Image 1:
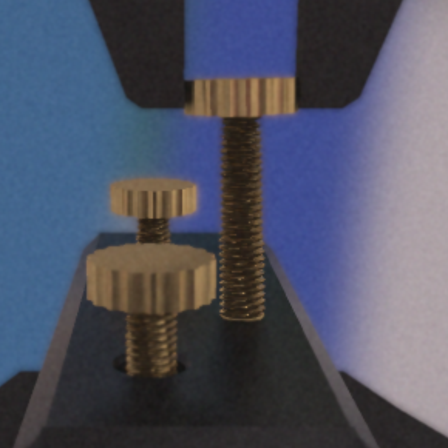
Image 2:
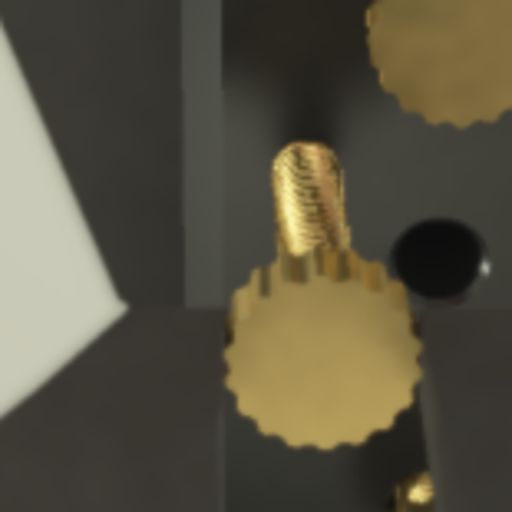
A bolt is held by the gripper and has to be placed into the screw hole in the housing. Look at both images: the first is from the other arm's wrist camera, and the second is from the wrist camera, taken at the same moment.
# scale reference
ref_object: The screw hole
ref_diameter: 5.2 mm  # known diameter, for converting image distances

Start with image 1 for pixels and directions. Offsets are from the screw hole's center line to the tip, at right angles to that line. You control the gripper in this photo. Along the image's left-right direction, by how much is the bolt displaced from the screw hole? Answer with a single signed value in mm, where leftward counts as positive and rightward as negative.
-8.1 mm

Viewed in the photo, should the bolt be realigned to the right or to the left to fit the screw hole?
Left

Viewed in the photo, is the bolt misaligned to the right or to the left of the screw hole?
Right

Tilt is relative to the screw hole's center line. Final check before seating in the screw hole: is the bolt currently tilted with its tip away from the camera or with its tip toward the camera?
It is tilted with its tip 2° toward the camera.

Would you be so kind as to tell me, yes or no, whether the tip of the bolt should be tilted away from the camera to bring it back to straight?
Yes

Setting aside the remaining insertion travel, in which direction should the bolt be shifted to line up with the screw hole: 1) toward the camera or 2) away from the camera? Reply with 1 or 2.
2

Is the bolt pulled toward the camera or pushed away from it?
pulled

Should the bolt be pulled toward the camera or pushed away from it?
pushed
